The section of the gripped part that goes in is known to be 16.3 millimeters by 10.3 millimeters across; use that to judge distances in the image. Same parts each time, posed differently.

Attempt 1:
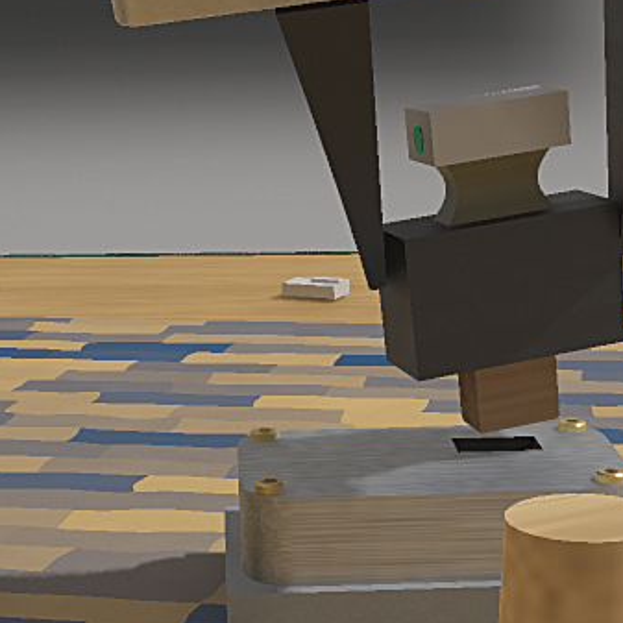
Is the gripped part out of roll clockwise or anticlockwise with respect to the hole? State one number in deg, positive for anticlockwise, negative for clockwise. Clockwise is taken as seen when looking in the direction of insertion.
+12.1
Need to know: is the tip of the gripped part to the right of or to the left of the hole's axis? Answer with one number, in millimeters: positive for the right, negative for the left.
+2.6

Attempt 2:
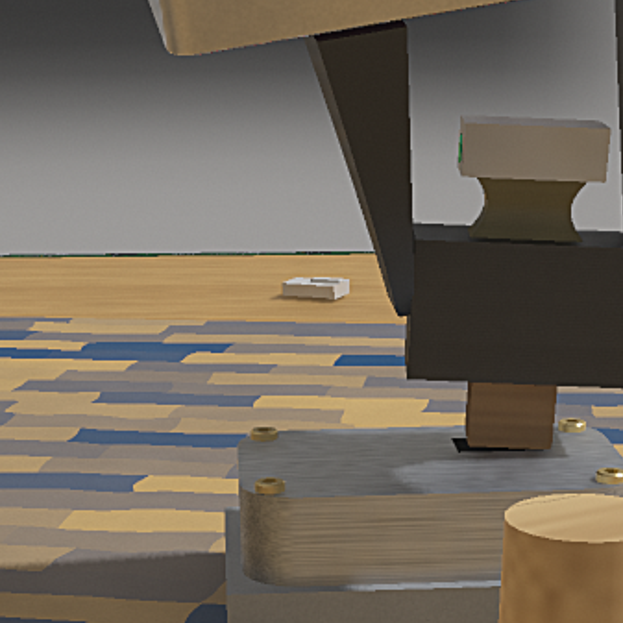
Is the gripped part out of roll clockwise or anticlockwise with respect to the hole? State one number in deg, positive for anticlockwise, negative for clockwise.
-4.4
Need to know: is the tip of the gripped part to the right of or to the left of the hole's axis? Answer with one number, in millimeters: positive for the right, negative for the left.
+2.0

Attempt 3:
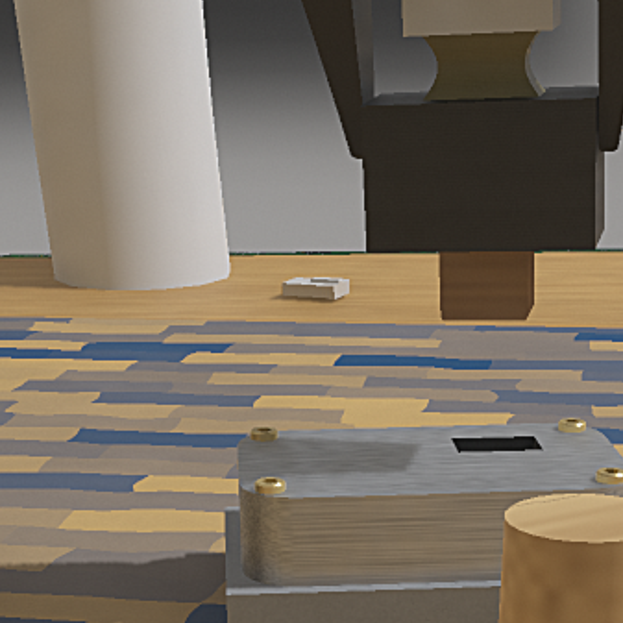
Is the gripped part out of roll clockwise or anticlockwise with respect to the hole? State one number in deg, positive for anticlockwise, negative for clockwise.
-16.7
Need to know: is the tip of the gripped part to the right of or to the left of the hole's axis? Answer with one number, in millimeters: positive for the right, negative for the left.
-2.3

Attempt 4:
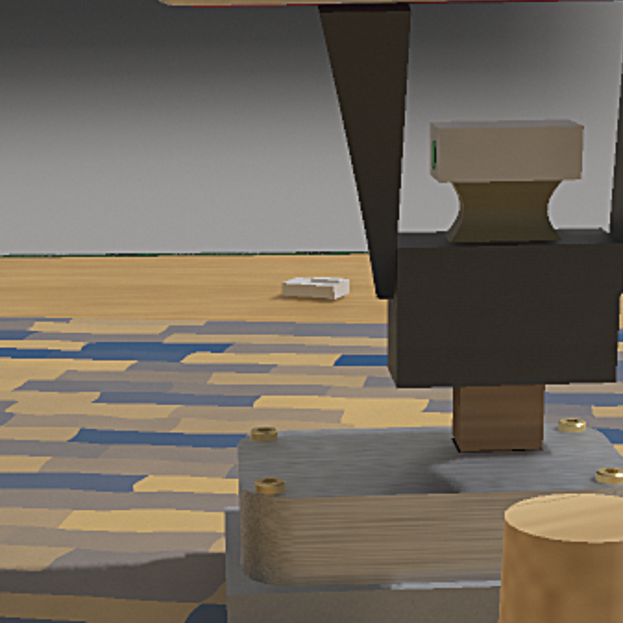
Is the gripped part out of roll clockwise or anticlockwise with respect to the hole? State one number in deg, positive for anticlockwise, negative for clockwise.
0.0
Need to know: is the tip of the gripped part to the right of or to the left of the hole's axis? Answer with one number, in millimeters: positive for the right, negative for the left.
0.0

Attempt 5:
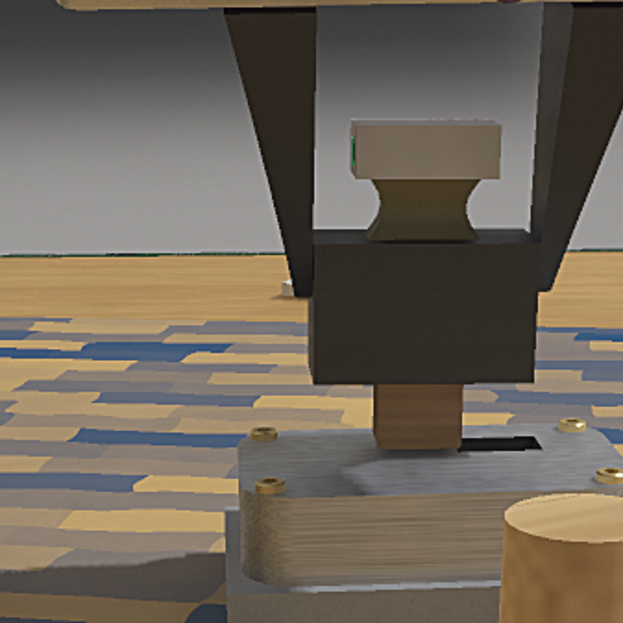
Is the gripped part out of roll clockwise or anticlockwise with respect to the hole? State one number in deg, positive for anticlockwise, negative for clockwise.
0.0
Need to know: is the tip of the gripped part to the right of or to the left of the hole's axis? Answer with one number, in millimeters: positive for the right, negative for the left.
-15.7
